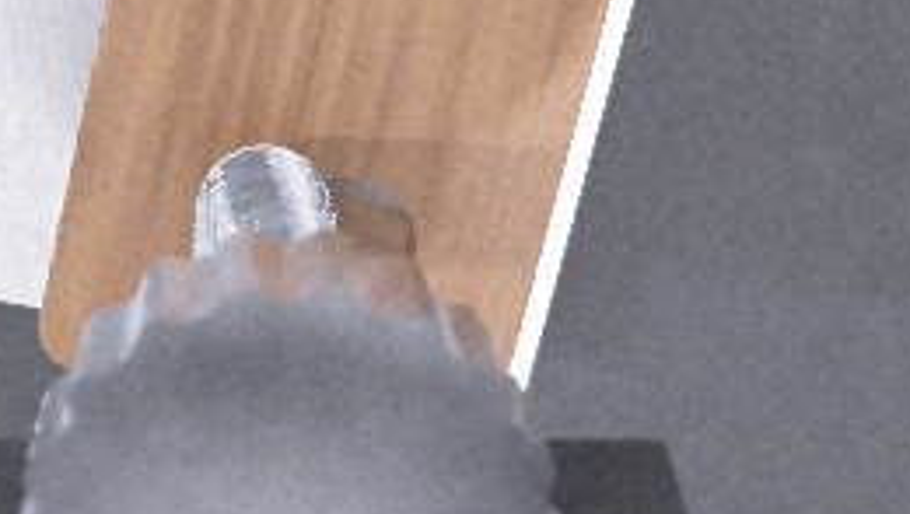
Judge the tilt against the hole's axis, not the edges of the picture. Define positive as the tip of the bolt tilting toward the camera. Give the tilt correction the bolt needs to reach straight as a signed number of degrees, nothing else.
9
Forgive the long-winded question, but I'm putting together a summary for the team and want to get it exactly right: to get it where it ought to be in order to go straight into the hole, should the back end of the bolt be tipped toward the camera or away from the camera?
Away
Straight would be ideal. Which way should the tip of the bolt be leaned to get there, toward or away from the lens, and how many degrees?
Toward the lens, 9°
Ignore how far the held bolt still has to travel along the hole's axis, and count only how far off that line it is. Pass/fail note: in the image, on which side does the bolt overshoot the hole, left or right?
Left
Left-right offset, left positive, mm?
6.5 mm
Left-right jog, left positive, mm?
-6.5 mm
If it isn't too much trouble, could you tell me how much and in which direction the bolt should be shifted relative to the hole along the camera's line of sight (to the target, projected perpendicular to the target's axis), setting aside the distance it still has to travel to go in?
6.7 mm away from the camera
